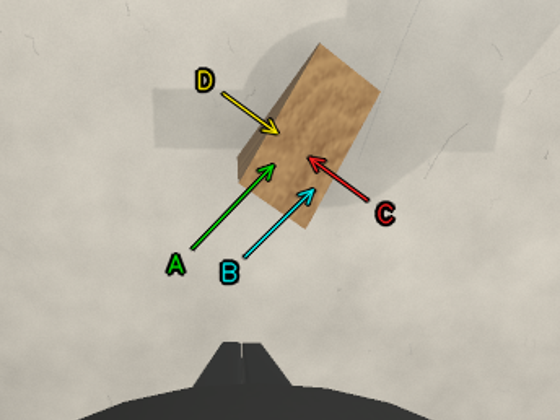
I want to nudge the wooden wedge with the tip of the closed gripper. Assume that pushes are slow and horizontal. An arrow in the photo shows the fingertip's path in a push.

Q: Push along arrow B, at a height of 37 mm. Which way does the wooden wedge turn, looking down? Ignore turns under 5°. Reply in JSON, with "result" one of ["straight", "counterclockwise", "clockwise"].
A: {"result": "counterclockwise"}
